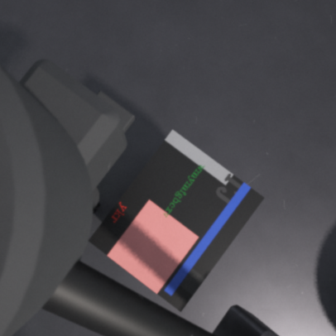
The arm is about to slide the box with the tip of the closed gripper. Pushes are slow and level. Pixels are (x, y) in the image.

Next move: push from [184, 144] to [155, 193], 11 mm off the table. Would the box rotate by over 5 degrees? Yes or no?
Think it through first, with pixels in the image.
In the image, it goes mostly down.
The center of mass is at [170, 217].
The push's line passes left of the center of mass.
Pushing down, left of the center of mass, turns it counterclockwise.
Answer: Yes
